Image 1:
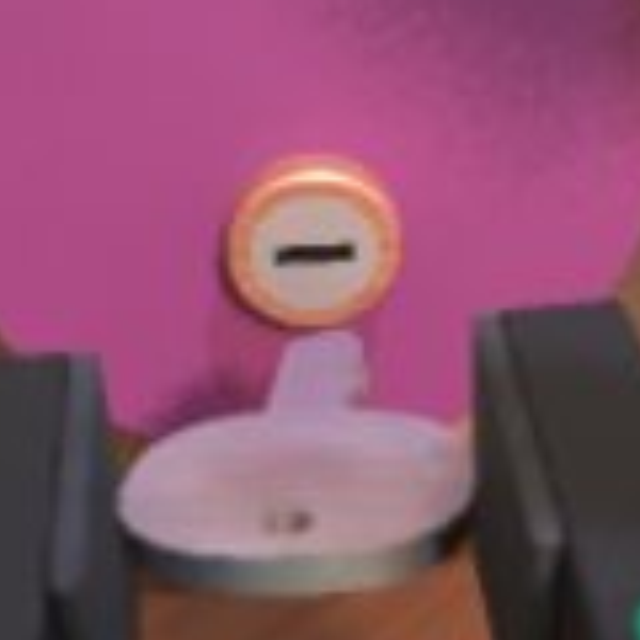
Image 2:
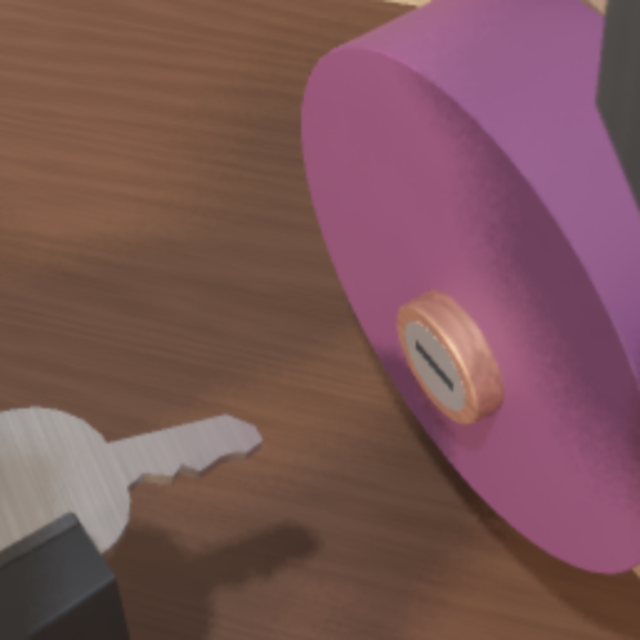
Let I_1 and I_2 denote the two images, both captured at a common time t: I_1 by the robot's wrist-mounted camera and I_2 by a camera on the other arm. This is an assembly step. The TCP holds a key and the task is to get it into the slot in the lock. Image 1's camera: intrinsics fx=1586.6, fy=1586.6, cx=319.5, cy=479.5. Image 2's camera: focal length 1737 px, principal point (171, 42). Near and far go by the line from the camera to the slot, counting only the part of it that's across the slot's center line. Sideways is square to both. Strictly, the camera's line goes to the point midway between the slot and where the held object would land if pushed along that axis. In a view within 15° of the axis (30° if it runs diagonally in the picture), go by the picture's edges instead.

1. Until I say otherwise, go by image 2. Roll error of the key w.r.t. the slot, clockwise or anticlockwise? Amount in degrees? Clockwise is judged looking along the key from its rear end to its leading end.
anticlockwise, 2.7 degrees

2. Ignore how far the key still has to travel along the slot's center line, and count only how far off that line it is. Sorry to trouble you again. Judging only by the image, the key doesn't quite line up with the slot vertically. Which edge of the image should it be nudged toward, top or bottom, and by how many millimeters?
Bottom, 4 mm

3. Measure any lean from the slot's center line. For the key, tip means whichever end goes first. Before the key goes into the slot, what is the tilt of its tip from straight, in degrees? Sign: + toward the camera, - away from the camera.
-7.9°

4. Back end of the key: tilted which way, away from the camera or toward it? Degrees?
Toward the camera, 7.9°

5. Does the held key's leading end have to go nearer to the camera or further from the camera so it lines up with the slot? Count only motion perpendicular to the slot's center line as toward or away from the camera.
further

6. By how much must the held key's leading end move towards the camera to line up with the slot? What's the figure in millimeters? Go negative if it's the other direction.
-7

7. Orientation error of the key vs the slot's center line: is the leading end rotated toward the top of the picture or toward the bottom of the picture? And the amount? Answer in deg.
down, 14.1 degrees

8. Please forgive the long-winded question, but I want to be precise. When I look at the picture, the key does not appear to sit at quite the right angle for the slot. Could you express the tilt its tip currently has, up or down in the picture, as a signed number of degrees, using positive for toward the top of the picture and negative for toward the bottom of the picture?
-14.1°
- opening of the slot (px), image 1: (314, 254)
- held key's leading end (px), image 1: (337, 341)
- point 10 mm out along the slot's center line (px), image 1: (320, 300)
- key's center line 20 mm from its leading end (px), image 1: (317, 422)
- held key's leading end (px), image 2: (257, 437)
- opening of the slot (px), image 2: (434, 365)
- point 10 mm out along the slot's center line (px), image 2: (378, 397)
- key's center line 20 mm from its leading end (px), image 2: (123, 471)
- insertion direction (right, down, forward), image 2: [0.86, -0.41, 0.31]
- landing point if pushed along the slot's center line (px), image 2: (437, 335)
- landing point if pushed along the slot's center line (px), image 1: (315, 188)

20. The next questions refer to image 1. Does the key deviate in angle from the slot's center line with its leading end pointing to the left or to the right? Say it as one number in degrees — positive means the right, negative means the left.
7.5

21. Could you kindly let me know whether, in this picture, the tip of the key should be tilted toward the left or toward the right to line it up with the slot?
The tip should be tilted toward the left.
